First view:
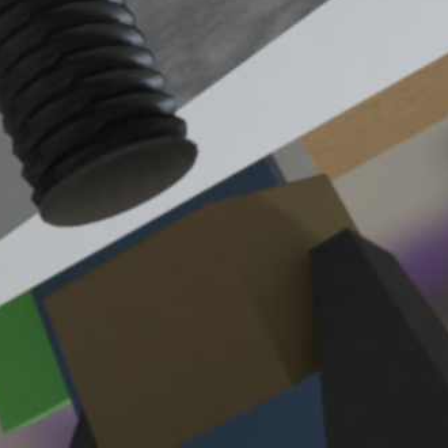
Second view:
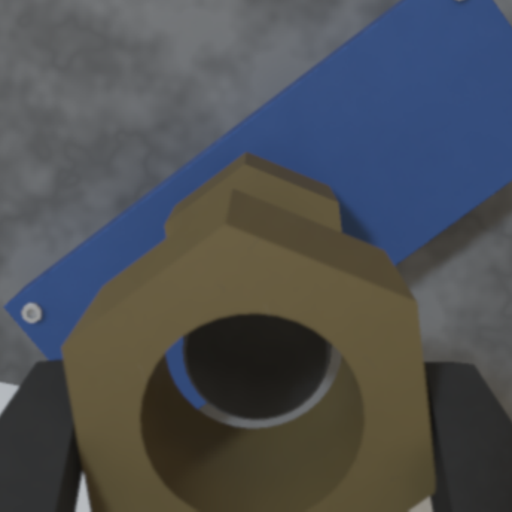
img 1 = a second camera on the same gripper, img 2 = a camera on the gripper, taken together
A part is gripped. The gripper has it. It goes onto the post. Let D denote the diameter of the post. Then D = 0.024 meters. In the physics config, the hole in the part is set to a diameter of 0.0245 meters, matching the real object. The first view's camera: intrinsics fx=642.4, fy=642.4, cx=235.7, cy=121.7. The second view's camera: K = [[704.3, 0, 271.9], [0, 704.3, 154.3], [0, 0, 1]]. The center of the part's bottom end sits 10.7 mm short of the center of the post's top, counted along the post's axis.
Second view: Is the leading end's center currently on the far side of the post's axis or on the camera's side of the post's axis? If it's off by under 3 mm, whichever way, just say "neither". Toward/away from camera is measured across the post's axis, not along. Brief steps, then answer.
The second view: leading end at (254, 344), post at (256, 352)
The first view: leading end at (187, 251), post at (124, 189)
Let g be the gap along the axis, d the offset away from the second view's camera, and s the offset to the right in the second view
s ≈ -0.4 mm
In the second view it looks -1.1 mm out along the axis: 0.4 g + 0.92 d = -1.1
In the first view it looks 11.4 mm out along the axis: 0.95 g - 0.21 d + 0.21 s = 11.4
Solving: g = 10.8 mm, d = -5.9 mm
So: Camera's side
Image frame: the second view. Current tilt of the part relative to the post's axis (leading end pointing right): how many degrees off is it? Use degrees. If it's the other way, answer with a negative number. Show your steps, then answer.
Leading end at (254, 344)
20 mm back along its center line: (252, 419)
If it were straight, that would be at (252, 419)
The difference has a component of 0.0 px left
At about 9.11 px/mm, that's 0.0 / 9.11 = 0.0 mm
Its rear end leans asin(0.0 / 20) = 0° that way
So: 0
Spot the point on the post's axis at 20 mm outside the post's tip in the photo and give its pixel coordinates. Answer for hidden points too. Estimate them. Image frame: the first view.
(185, 326)
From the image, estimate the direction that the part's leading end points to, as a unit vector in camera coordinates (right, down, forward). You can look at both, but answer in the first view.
[-0.44, -0.84, 0.31]
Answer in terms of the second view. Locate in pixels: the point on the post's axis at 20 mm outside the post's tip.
(255, 419)
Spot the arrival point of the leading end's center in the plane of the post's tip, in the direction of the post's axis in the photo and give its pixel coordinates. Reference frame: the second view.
(254, 316)
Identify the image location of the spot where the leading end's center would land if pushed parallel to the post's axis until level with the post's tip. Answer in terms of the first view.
(156, 184)
